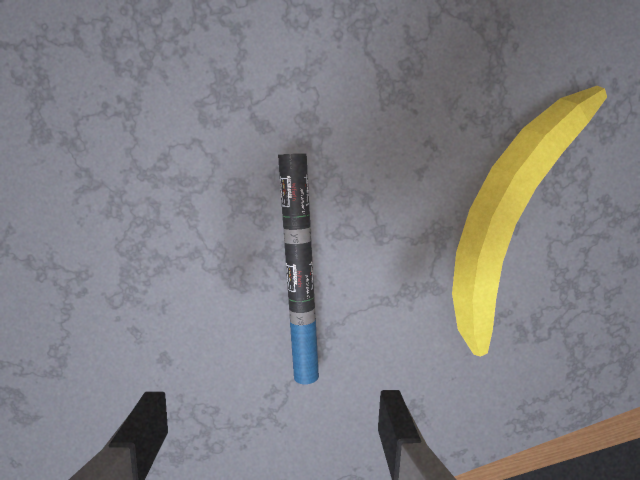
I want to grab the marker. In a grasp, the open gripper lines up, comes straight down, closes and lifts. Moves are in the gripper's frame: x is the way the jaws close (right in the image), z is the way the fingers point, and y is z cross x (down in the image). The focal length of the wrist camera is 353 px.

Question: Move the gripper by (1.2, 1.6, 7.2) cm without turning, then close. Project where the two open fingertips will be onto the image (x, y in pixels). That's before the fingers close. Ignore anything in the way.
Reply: (230, 355) and (372, 355)

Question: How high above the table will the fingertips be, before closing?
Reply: 0.6 cm

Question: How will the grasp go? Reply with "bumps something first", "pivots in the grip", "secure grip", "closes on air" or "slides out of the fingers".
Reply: secure grip

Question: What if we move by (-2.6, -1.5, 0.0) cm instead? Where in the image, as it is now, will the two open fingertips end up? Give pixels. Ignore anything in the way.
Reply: (101, 382) and (321, 381)

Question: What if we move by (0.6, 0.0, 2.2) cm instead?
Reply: (197, 381) and (382, 380)

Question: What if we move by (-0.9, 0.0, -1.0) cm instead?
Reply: (135, 429) and (362, 427)

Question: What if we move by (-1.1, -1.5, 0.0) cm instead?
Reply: (137, 381) and (355, 380)
